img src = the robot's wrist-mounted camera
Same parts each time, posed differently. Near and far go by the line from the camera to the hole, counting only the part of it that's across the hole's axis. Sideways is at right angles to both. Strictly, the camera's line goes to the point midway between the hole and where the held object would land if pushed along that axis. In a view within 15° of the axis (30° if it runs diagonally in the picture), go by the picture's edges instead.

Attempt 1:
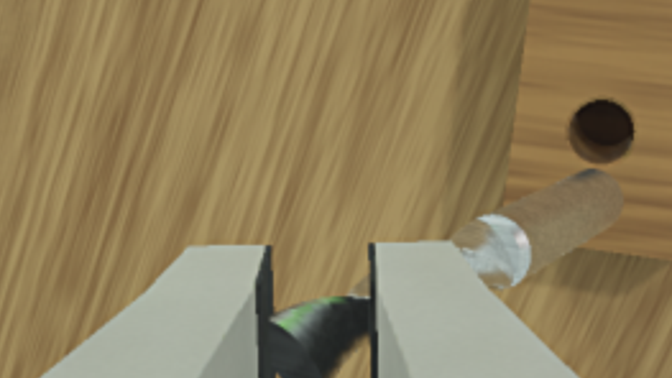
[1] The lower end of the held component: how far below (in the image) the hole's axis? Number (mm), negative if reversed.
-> 10

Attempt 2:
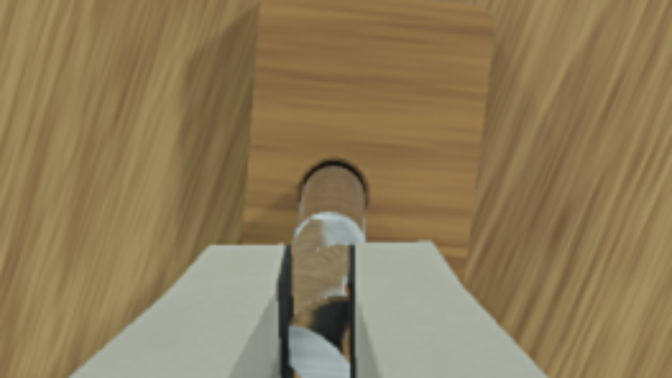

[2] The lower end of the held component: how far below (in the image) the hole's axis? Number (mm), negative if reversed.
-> 0

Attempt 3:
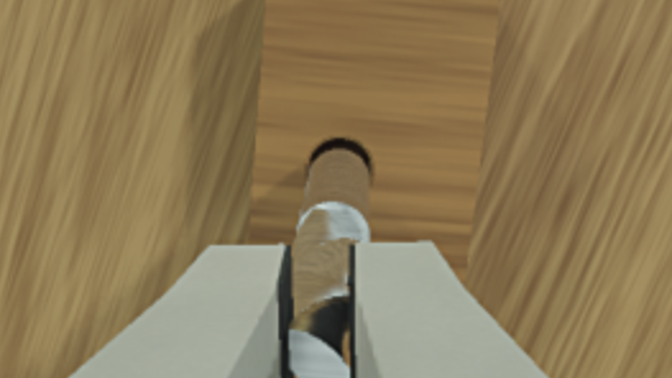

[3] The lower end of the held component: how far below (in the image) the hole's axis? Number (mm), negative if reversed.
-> 0

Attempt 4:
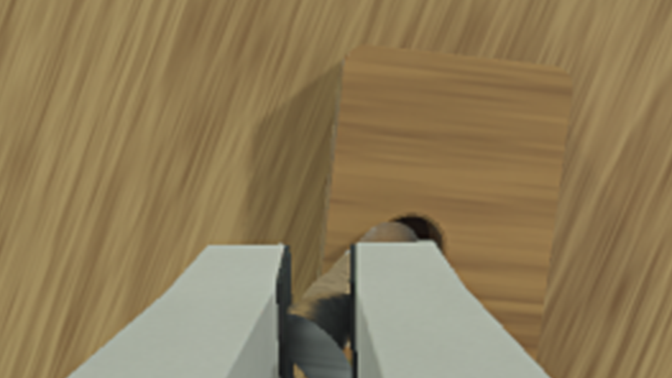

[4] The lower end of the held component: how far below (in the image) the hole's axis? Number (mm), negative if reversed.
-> 0

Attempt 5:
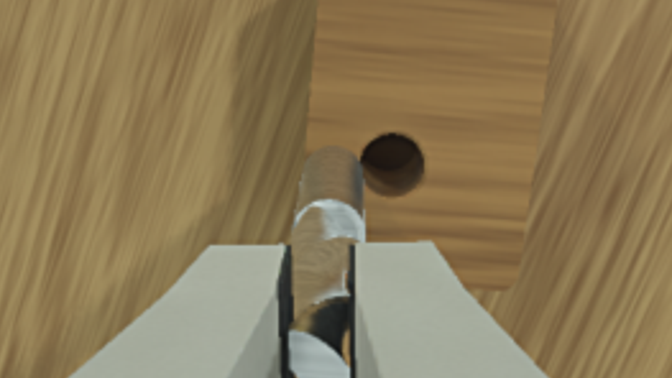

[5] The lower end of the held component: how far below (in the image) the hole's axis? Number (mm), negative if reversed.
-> 1

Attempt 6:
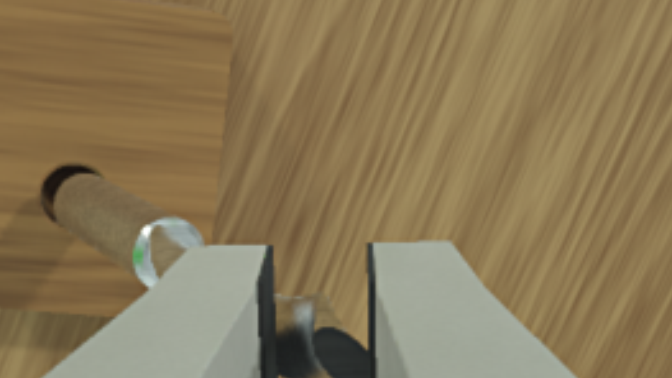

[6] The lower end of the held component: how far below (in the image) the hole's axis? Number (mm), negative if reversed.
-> -1

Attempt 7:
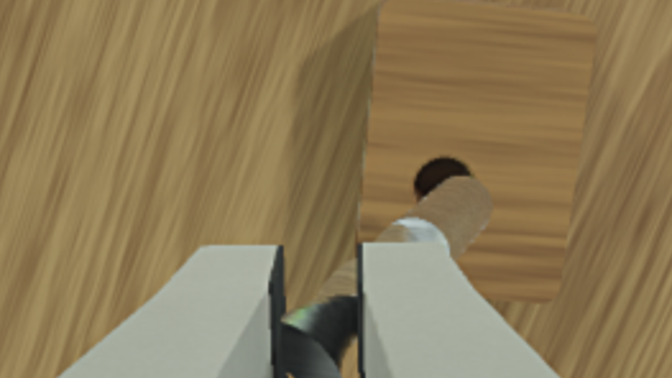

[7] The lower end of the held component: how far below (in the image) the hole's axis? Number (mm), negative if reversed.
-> -1

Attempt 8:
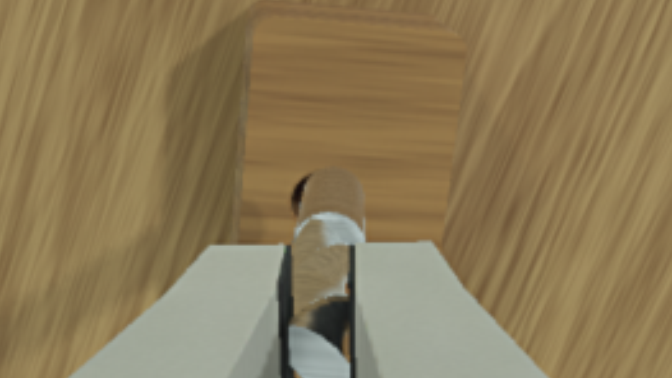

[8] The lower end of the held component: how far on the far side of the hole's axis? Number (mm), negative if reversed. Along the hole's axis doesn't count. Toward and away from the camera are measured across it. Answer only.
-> -8
